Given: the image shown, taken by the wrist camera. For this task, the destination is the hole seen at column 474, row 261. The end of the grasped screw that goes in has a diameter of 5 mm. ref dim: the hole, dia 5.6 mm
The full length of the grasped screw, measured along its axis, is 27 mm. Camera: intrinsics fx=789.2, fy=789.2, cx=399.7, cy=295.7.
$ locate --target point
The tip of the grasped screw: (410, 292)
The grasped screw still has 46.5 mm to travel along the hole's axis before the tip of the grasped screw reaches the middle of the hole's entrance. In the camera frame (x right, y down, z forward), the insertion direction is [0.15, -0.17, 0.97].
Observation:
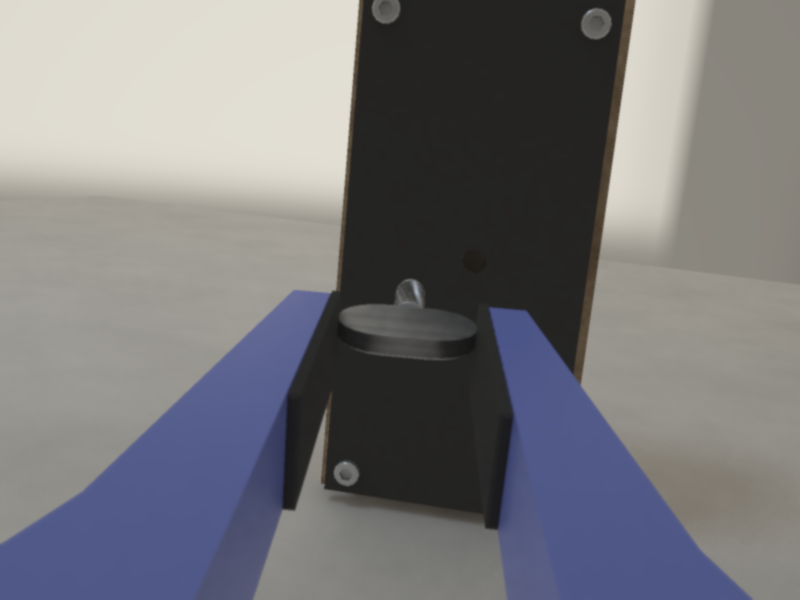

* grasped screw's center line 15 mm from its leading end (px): (408, 320)
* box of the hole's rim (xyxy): [461, 249, 486, 273]
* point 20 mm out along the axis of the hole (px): (468, 274)
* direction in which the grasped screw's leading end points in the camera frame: [0.04, -0.29, 0.96]
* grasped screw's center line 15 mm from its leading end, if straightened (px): (397, 309)
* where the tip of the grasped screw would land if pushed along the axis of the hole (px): (438, 258)
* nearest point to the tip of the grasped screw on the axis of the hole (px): (457, 297)

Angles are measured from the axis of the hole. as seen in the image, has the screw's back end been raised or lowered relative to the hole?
it's been lowered.

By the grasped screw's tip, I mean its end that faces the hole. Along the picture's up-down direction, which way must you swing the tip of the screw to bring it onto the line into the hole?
Downward

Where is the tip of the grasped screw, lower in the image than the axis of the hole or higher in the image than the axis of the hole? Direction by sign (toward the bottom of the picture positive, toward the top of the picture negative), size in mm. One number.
-1

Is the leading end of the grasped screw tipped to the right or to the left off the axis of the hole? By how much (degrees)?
6.4 degrees left

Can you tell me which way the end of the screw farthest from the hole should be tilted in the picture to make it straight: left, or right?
Left
